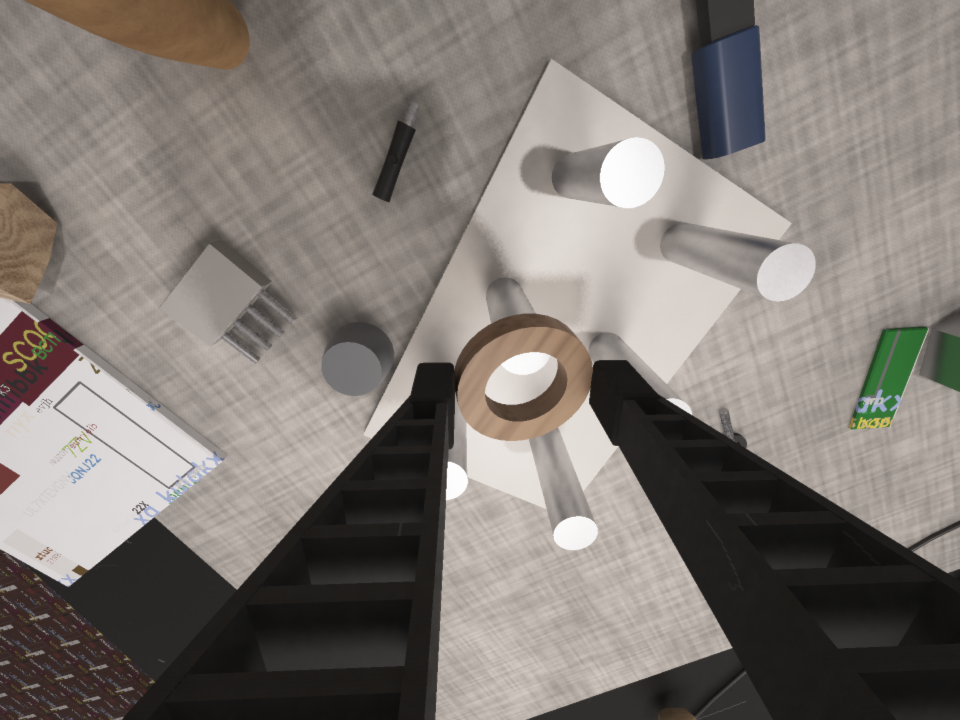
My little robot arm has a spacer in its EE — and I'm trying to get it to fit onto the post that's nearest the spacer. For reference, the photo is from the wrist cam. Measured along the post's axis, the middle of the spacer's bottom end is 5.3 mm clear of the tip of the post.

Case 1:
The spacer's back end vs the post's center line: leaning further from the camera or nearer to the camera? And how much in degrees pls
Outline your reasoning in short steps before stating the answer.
Leading end at [518, 372]
10 mm back along its center line: [530, 396]
If it were straight, that would be at [524, 390]
The difference has a component of 7.8 px further from the camera
At about 3.75 px/mm, that's 7.8 / 3.75 = 2.1 mm
Its back end leans asin(2.1 / 10) = 12° that way, so its leading end points nearer to the camera
So: Further, 12°
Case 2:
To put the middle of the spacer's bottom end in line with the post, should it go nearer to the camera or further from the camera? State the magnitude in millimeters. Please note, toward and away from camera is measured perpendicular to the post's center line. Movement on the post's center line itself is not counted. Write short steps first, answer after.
Leading end at [518, 372], post at [524, 349]
Gap along the axis ≈ 5.3 mm
Pushed straight on, it lands at [516, 364]
Its miss has a component of 11.5 px further from the camera
Scale that way ≈ 3.45 px/mm
Offset = 11.5 / 3.45 = 3.3 mm
So: Nearer, 3.3 mm
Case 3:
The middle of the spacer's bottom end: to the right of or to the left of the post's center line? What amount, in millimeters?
Left, 3.1 mm
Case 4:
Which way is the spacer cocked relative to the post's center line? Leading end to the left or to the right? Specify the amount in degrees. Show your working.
Leading end at [518, 372]
10 mm back along its center line: [530, 396]
If it were straight, that would be at [524, 390]
The difference has a component of 4.1 px to the right
At about 4.28 px/mm, that's 4.1 / 4.28 = 1.0 mm
Its back end leans asin(1.0 / 10) = 6° that way, so its leading end points to the left
So: Left, 6°
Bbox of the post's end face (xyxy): [497, 323, 551, 374]
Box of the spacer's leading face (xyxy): [453, 313, 581, 423]
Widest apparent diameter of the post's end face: 55 px
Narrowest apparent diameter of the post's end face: 50 px
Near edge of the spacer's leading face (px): [501, 317]
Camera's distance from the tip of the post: 11.0 cm
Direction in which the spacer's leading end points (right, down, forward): [-0.19, -0.53, 0.82]
